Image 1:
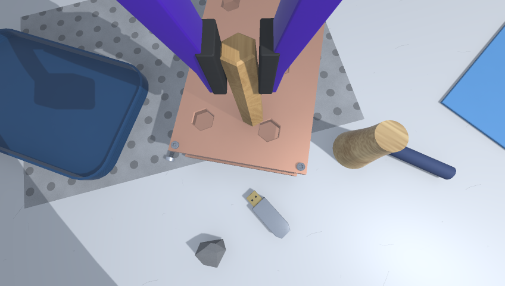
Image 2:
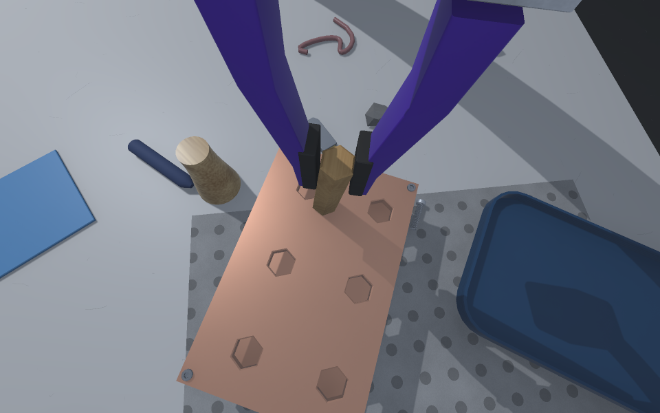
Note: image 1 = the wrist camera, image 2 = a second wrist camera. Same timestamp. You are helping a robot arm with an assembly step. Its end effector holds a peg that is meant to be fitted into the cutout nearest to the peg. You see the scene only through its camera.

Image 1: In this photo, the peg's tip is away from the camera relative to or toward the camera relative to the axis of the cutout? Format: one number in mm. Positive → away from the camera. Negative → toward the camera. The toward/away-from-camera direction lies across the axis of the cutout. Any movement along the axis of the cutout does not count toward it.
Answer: 11.5
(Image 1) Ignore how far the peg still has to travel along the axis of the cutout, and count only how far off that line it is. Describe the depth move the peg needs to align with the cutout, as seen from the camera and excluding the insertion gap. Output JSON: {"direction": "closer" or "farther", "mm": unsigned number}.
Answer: {"direction": "closer", "mm": 11.5}
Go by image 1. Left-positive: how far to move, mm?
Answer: -14.7 mm
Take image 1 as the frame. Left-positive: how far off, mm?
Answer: 14.7 mm
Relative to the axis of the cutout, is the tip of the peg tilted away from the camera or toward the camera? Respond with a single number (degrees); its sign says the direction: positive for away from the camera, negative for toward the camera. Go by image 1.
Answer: -4
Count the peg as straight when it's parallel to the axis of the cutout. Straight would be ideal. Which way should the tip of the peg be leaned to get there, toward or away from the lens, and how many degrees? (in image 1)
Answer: Away from the lens, 4°
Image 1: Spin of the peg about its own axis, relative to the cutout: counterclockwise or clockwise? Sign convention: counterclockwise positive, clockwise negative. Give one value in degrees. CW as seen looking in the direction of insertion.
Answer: 10
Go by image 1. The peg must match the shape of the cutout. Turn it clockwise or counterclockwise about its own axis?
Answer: Clockwise
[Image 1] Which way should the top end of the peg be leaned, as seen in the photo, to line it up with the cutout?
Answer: Right
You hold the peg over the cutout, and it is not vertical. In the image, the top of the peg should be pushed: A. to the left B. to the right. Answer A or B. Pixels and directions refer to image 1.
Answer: B
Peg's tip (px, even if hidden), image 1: (253, 116)
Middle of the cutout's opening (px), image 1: (269, 130)
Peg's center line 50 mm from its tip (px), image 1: (246, 86)
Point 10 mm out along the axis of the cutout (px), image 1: (269, 126)
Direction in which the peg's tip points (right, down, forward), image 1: [0.11, 0.28, 0.95]
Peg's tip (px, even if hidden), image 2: (324, 203)
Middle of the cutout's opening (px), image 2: (309, 187)
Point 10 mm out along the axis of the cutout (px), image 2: (309, 182)
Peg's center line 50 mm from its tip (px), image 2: (330, 183)
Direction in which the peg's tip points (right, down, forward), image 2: [-0.09, 0.25, 0.96]
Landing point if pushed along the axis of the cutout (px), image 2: (324, 204)
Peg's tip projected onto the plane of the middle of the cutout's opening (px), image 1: (253, 116)
